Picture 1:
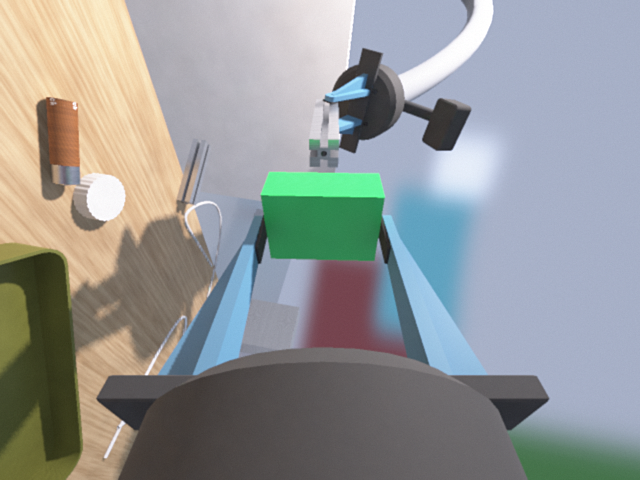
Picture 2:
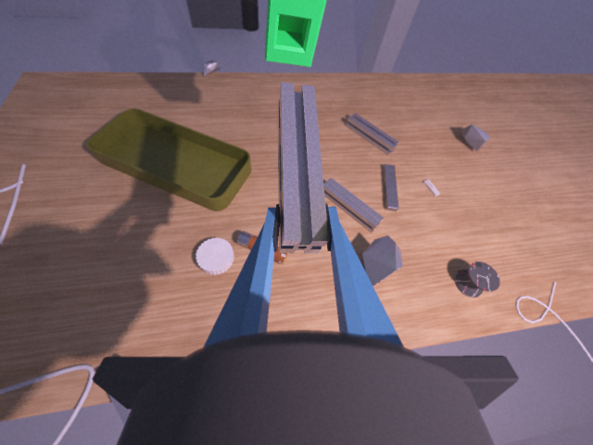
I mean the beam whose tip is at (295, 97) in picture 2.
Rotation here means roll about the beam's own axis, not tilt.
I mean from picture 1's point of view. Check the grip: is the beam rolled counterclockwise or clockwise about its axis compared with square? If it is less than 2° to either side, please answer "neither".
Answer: counterclockwise
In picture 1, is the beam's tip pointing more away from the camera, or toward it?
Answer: toward
